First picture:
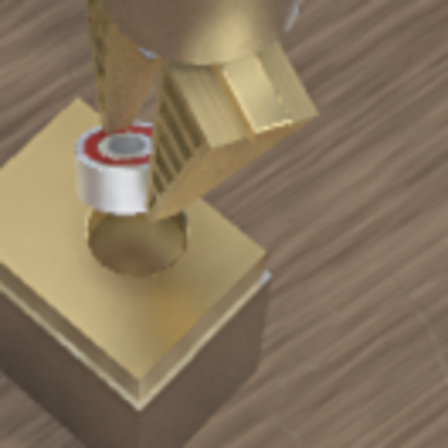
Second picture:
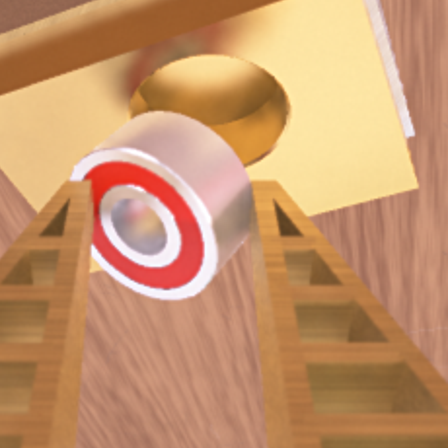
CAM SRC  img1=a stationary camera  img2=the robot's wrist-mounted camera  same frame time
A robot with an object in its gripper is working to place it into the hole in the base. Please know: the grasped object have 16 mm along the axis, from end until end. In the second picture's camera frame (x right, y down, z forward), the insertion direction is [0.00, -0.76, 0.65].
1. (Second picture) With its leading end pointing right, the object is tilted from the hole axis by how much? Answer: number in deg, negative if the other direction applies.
31

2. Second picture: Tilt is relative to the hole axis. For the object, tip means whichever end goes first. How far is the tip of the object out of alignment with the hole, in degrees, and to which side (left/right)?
31 degrees, right

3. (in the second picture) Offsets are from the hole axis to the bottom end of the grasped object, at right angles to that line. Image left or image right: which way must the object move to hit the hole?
Image right

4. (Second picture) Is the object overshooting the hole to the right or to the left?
left

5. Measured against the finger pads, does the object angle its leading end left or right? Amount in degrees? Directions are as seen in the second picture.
31 deg right

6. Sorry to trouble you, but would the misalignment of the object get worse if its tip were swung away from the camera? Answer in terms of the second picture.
Yes

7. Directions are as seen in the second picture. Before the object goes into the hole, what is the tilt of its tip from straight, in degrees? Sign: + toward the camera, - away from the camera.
-14°

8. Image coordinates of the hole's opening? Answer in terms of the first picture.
(137, 229)

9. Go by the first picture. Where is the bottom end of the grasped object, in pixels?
(128, 187)

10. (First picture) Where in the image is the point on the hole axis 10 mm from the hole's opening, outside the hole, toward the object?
(137, 216)

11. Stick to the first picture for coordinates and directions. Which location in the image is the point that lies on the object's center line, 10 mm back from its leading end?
(126, 160)

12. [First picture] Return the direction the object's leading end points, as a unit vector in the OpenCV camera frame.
[0.04, 0.82, 0.56]

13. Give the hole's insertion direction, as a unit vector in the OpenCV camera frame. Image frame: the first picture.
[0.01, 0.38, 0.93]

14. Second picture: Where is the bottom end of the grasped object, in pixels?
(180, 187)

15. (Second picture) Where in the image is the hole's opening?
(209, 119)

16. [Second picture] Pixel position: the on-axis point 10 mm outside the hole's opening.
(210, 152)

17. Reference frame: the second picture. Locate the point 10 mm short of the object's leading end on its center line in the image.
(154, 212)

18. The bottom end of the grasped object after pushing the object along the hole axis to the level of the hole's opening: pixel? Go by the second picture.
(180, 120)

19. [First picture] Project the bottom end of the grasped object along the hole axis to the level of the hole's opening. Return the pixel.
(128, 214)

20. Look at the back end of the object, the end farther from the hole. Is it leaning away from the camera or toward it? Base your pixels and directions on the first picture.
Away

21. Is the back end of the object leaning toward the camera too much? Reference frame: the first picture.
No

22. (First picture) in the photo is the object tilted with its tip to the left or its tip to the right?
right

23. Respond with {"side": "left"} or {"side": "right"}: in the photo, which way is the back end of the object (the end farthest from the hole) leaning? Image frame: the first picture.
{"side": "left"}
